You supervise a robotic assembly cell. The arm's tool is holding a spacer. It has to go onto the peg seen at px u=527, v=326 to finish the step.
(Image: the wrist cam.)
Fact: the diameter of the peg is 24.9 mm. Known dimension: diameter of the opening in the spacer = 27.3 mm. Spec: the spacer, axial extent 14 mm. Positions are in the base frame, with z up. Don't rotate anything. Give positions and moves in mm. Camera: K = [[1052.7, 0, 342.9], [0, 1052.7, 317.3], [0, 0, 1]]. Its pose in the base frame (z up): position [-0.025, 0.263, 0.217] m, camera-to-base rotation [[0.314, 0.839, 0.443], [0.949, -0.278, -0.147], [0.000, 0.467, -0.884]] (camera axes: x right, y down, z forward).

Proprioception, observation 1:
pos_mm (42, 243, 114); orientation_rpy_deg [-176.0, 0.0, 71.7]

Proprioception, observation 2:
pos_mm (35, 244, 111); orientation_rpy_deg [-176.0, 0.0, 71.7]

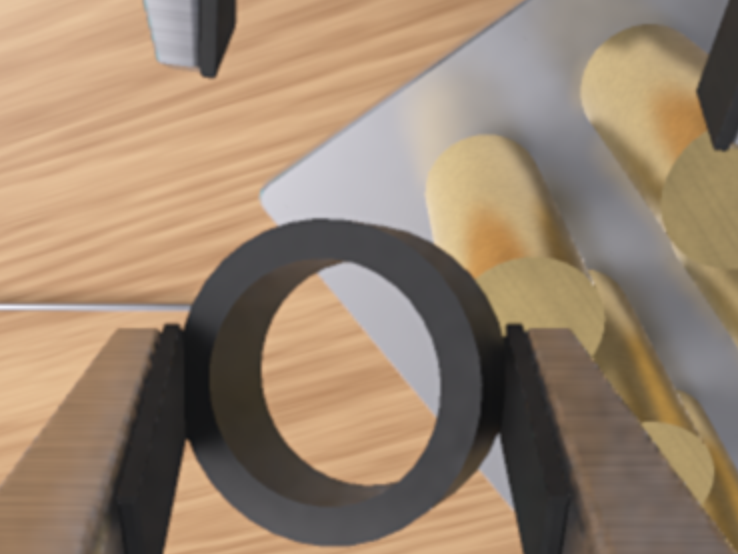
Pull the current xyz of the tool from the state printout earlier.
(35, 244, 111)

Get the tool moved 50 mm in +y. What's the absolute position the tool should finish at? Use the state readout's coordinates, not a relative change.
(35, 294, 111)

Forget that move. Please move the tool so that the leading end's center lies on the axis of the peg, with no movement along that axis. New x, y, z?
(58, 265, 111)

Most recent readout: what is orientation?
[-176.0, 0.0, 71.7]

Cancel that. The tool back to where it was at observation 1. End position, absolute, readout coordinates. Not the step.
(42, 243, 114)
